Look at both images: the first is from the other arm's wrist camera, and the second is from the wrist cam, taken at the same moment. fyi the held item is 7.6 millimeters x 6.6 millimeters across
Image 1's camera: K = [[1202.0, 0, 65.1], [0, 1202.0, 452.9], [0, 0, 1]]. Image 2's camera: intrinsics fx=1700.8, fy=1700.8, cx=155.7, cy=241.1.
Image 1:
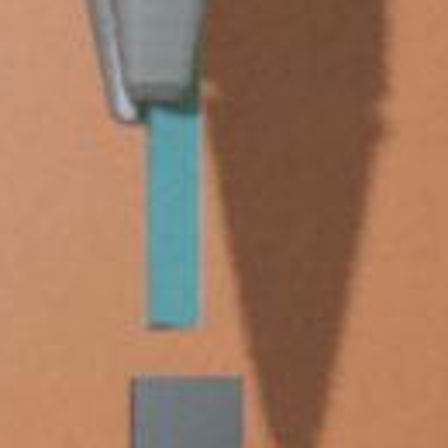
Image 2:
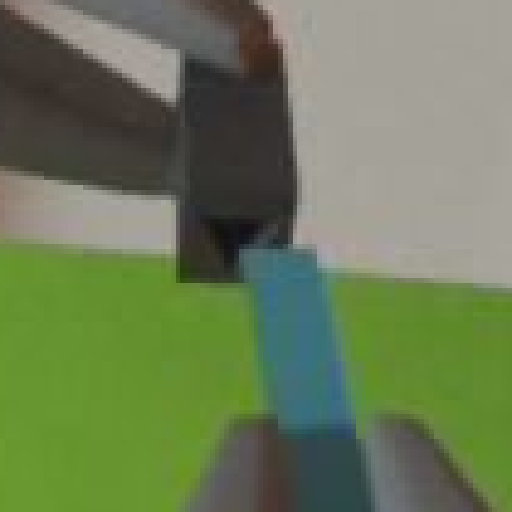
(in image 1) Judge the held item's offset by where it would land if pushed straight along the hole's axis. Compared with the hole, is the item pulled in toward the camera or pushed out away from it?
Pushed out

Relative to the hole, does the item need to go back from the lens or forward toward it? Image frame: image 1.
Forward toward the lens, 3.3 mm.

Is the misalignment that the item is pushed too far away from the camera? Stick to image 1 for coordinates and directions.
Yes

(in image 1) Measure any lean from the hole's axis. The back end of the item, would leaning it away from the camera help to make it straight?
No

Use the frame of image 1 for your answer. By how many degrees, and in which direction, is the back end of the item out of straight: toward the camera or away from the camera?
4°, away from the camera

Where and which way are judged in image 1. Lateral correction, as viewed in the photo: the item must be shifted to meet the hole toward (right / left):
Right
